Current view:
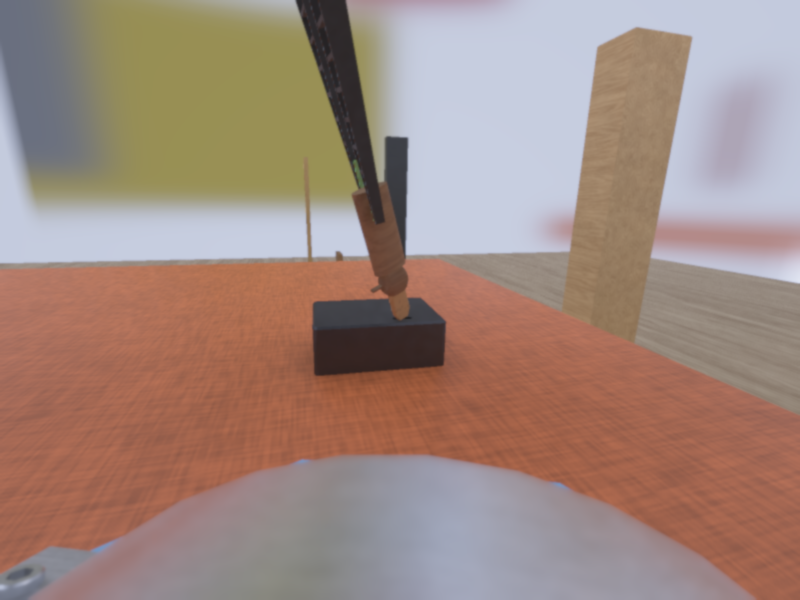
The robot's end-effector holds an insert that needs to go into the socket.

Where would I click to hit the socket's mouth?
(402, 318)
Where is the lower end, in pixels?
(403, 317)
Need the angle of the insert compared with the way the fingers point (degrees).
0°
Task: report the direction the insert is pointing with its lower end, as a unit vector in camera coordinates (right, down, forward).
[0.22, 0.85, 0.48]
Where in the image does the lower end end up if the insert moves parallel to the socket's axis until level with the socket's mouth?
(403, 319)
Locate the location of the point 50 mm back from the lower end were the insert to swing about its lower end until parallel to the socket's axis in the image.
(404, 231)
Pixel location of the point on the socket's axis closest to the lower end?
(402, 316)
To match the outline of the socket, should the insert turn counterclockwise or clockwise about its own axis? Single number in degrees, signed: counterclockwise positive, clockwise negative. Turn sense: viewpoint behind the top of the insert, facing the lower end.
-27
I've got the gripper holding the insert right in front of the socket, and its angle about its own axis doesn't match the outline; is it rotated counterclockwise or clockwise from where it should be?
It's rotated 27° counterclockwise from where it should be.
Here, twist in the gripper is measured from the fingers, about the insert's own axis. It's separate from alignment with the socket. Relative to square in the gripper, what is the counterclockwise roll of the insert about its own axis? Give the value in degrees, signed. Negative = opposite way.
24
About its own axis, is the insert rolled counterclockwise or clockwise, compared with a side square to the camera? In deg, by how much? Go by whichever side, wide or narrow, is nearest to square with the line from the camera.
Counterclockwise, 33°
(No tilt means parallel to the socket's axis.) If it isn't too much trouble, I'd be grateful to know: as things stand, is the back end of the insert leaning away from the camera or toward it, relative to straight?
Toward
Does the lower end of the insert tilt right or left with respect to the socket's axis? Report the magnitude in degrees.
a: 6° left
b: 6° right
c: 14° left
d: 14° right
d
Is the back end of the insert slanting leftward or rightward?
It slants leftward.
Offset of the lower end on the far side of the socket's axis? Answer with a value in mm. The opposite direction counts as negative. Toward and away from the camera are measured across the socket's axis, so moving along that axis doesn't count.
-2.3
